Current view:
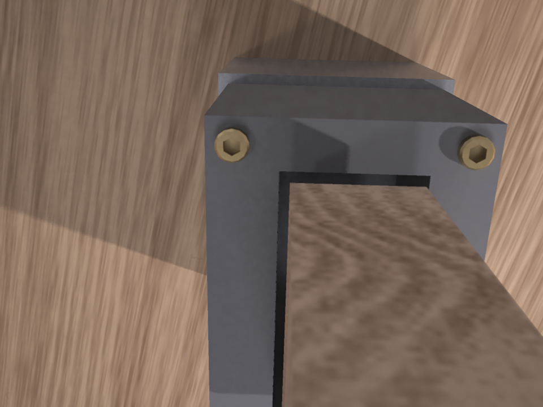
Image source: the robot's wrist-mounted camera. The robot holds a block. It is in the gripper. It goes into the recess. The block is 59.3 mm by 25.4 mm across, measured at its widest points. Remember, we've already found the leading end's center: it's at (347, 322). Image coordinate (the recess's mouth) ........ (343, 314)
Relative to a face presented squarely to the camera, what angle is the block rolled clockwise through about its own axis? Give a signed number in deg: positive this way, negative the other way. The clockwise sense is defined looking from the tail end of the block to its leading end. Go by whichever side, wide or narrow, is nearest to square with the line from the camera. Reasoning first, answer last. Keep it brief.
Across its leading end, its midline runs from (284, 320) to (409, 324)
Square to the camera, that would run from (286, 332) to (409, 311)
So it's rolled about 13° clockwise
Final answer: 13
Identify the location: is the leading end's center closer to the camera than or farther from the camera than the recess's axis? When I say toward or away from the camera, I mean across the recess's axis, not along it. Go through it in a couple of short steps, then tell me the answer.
Leading end at (347, 322), recess at (343, 314)
Gap along the axis ≈ 6.6 mm
Pushed straight in, it lands at (343, 305)
Its miss has a component of 8.5 px closer to the camera
Scale that way ≈ 4.03 px/mm
Offset = 8.5 / 4.03 = 2.1 mm
Final answer: closer
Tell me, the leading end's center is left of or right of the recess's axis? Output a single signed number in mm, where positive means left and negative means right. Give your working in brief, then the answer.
Leading end at (347, 322), recess at (343, 314)
Gap along the axis ≈ 6.6 mm
Pushed straight in, it lands at (343, 305)
Its miss has a component of 1.6 px right
Scale that way ≈ 4.63 px/mm
Offset = 1.6 / 4.63 = 0.3 mm
Final answer: -0.3
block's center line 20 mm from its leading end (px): (359, 385)
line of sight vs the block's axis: 32°
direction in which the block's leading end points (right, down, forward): [0.02, -0.33, 0.94]
